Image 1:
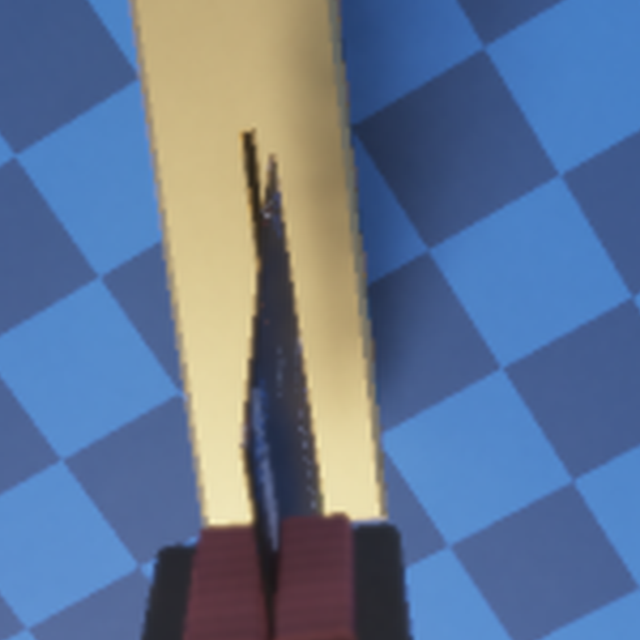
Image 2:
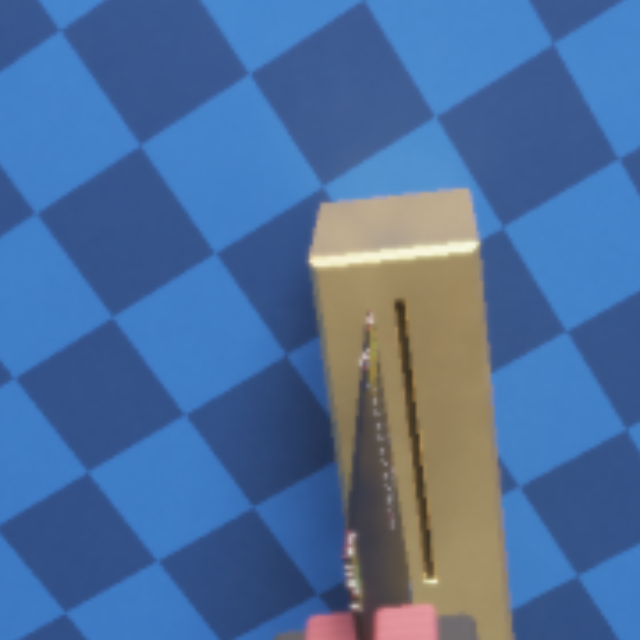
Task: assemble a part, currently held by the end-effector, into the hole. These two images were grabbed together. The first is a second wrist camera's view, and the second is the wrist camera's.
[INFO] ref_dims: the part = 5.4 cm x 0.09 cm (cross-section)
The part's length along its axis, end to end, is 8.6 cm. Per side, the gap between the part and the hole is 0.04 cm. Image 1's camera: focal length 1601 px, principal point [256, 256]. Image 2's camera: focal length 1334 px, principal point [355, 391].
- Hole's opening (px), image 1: [268, 310]
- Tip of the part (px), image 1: [297, 334]
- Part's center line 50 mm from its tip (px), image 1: [292, 510]
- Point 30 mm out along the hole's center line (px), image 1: [260, 392]
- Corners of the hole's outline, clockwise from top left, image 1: [242, 135], [253, 134], [293, 473], [283, 474]
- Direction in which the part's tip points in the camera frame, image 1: [0.04, -0.35, 0.93]
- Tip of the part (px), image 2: [390, 459]
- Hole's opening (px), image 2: [415, 447]
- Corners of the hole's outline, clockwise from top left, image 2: [394, 306], [404, 305], [434, 577], [425, 578]
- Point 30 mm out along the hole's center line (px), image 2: [417, 530]
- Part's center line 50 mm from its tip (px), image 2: [386, 607]
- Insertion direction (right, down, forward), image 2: [0.03, -0.39, 0.92]
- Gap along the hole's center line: 6.9 mm
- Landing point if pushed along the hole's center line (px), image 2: [391, 442]
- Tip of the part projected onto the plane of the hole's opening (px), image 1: [298, 316]

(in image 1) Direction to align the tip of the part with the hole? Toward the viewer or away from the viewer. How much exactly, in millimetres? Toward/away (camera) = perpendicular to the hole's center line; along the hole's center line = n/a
Toward, 0.6 mm

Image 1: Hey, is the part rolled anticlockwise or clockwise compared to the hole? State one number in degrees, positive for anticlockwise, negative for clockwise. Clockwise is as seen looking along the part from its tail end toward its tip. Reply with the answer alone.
1

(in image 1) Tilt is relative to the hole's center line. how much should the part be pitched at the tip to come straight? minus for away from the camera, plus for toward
-2°

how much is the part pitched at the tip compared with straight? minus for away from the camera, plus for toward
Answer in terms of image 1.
+2°

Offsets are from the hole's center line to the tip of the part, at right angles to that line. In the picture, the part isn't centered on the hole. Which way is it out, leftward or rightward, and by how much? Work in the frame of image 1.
Rightward, 4.4 mm
